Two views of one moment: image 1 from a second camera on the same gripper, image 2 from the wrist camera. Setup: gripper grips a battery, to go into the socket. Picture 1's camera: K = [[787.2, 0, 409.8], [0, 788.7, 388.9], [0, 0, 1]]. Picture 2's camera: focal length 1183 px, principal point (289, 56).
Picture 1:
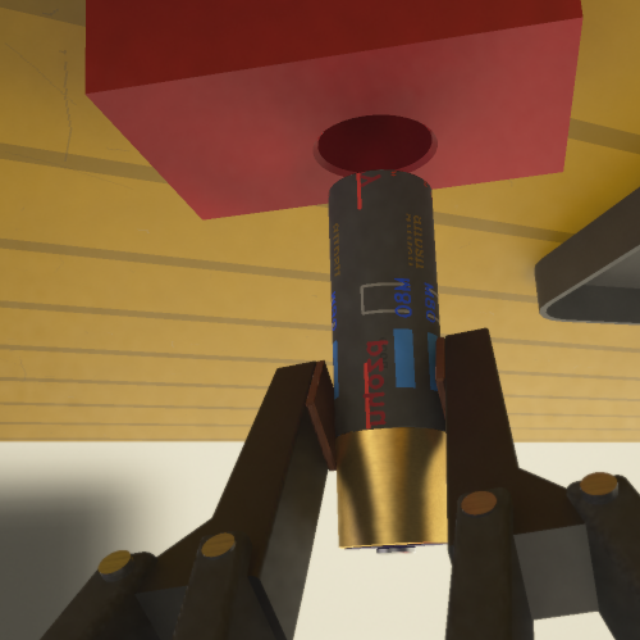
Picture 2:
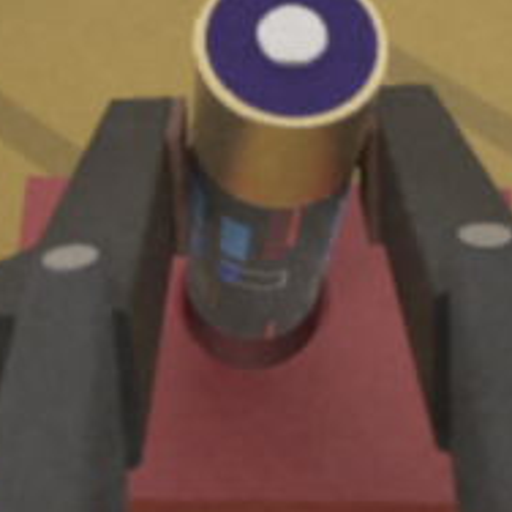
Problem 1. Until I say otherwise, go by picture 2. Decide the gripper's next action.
It's lined up and straight, so slide it straight in.

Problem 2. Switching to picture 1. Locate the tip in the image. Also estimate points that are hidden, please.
(380, 193)

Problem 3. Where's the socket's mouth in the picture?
(375, 149)

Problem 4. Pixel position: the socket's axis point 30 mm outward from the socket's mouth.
(386, 288)

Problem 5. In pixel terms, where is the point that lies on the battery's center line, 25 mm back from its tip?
(385, 311)

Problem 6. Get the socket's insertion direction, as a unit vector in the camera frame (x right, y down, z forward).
[-0.08, -0.97, 0.21]

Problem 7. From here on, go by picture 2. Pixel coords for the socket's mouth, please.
(253, 297)

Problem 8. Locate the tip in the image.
(253, 275)

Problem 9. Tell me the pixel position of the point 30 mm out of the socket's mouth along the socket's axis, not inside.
(259, 224)

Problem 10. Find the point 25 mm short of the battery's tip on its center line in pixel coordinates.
(264, 210)

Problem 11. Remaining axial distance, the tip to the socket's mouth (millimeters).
9.7 mm

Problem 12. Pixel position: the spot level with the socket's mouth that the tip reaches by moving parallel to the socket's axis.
(251, 296)

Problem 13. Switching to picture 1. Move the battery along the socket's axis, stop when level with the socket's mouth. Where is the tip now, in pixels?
(376, 149)

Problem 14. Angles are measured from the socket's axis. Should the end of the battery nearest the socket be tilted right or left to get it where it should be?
left

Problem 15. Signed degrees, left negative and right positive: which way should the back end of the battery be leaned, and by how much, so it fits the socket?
+1.7°
